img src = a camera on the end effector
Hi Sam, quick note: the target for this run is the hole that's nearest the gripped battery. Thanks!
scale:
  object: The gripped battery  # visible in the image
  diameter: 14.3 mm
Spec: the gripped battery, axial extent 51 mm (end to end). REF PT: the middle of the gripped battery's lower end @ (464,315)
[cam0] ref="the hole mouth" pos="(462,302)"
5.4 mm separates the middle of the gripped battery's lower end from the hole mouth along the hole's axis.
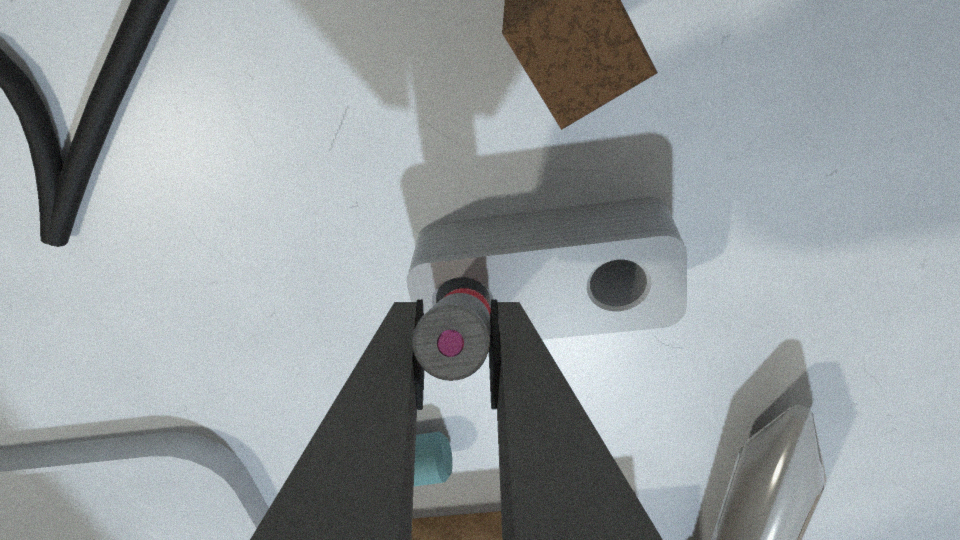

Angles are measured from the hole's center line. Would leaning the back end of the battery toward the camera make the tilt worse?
Yes
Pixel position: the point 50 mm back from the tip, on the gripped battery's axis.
(450,342)
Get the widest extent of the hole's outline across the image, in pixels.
55 px
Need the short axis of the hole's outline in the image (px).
45 px
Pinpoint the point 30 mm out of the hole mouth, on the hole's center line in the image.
(453,377)
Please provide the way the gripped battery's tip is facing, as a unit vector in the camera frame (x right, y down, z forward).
[0.02, -0.03, 1.00]
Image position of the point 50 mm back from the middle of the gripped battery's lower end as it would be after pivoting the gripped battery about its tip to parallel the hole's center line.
(446,466)
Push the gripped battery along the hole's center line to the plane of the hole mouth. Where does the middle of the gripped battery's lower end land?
(465,303)
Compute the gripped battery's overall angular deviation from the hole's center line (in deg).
31°
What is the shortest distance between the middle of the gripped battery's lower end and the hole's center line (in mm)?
0.8 mm
